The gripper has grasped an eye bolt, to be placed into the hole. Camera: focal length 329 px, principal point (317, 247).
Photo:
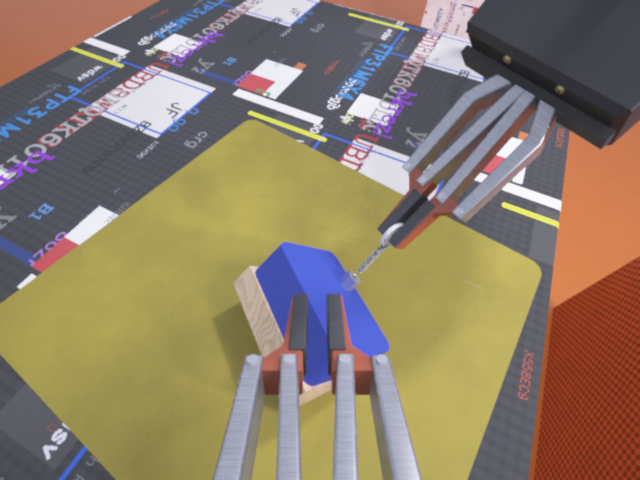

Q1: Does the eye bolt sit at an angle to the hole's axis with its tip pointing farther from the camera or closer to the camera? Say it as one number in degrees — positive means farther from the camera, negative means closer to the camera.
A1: -2

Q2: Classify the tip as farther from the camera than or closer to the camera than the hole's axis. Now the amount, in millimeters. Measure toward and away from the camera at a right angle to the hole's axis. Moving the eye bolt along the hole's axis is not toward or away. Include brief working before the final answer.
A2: Tip at (359, 271), hole at (354, 276)
Gap along the axis ≈ 7.4 mm
Pushed straight in, it lands at (352, 276)
Its miss has a component of 1.4 px closer to the camera
Scale that way ≈ 0.49 px/mm
Offset = 1.4 / 0.49 = 2.9 mm
Answer: closer, 2.9 mm

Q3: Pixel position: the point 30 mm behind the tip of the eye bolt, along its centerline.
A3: (386, 243)

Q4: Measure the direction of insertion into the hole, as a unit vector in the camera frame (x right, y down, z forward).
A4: [-0.66, 0.63, 0.40]

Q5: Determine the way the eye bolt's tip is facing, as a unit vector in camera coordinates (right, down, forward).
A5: [-0.61, 0.71, 0.36]

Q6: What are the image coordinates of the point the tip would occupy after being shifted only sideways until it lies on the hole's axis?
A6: (361, 271)
